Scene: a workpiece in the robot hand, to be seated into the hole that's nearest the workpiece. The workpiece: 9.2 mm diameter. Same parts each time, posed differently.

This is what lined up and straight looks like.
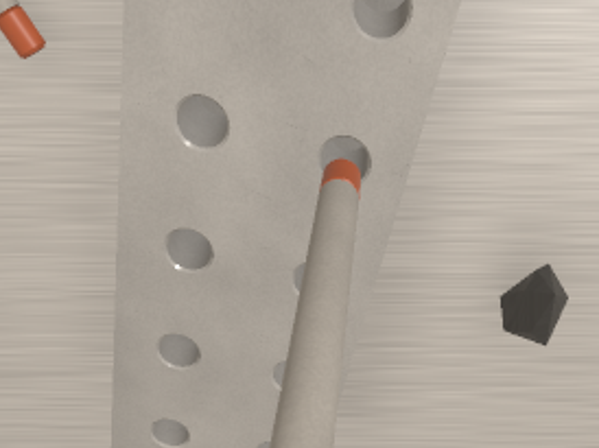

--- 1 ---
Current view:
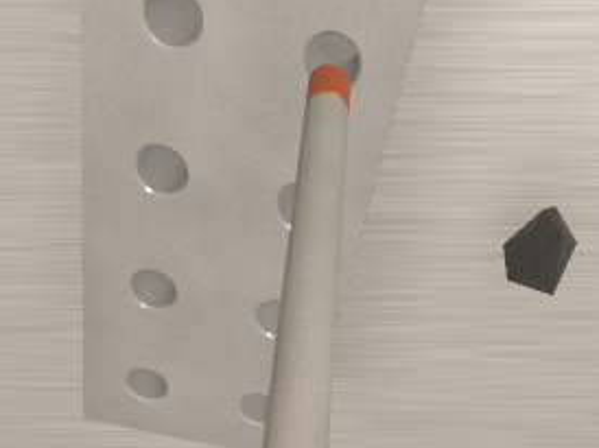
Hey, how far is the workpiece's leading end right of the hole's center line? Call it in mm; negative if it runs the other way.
0.5
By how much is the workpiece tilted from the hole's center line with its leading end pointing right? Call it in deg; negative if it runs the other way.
-4
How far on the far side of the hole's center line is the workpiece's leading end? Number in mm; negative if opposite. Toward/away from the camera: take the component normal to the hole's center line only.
1.7
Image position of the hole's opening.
(331, 64)
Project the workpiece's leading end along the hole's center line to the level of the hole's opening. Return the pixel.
(331, 73)

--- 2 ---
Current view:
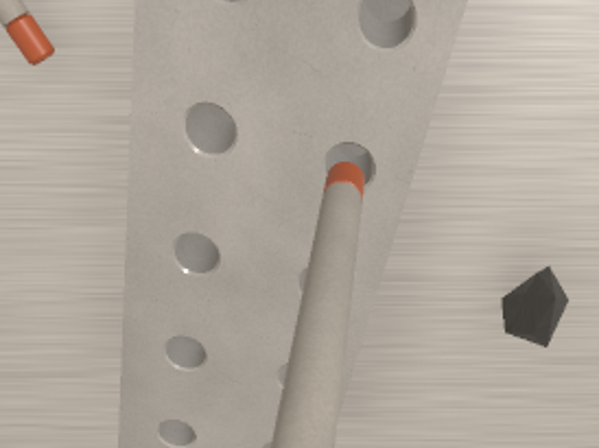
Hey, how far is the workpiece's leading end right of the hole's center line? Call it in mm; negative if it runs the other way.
-0.5
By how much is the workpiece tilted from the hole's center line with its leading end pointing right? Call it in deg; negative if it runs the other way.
0
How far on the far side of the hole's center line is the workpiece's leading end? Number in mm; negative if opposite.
-2.0
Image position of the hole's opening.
(349, 169)
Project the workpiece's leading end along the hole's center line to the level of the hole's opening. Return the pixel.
(348, 161)

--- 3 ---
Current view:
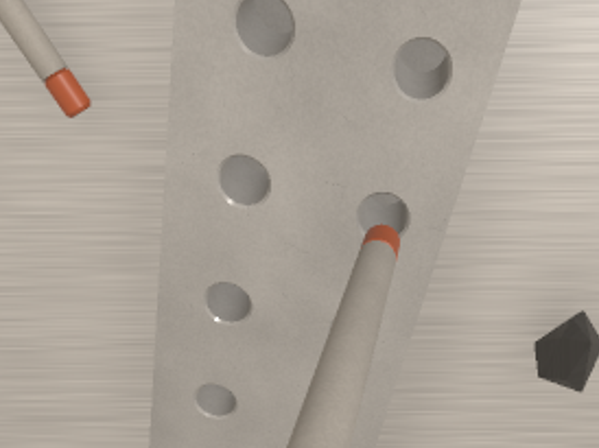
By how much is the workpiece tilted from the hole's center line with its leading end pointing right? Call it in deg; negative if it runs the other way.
4
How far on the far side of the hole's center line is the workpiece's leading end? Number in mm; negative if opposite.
5.4
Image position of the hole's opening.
(382, 218)
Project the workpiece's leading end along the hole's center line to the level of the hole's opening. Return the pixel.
(382, 239)

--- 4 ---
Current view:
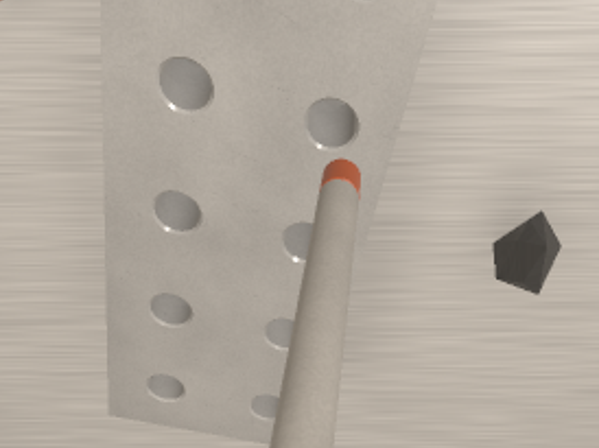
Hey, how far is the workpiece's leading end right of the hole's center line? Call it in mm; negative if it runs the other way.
3.9
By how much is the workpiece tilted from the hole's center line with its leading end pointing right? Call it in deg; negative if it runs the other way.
1
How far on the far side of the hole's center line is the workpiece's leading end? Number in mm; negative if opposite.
6.0
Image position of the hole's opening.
(331, 125)
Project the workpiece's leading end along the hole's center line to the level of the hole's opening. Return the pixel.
(344, 151)

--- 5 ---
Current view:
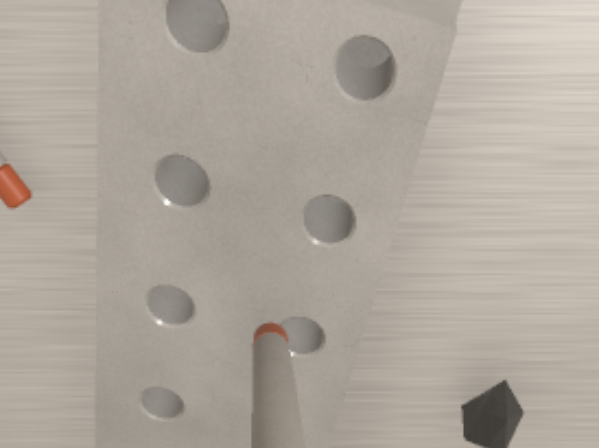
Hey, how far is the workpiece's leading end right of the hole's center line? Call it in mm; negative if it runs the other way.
-7.8
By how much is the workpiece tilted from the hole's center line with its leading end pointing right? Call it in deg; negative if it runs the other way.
-5
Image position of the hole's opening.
(300, 337)
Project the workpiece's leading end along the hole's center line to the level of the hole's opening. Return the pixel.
(271, 335)
